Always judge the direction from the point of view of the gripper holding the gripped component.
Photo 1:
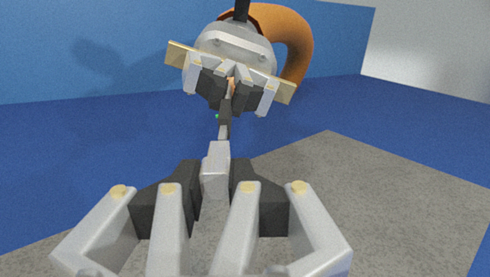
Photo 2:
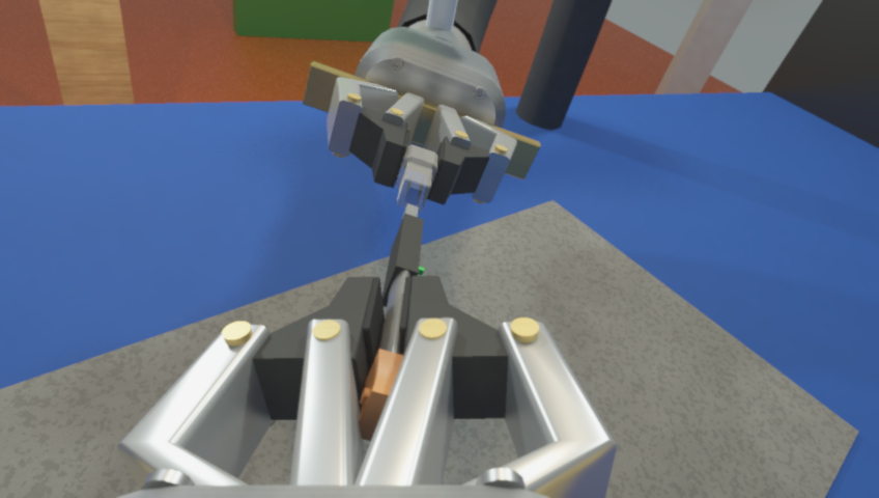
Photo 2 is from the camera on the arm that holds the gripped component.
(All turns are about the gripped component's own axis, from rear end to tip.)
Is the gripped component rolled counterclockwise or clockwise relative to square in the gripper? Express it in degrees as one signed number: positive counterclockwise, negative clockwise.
-22.4
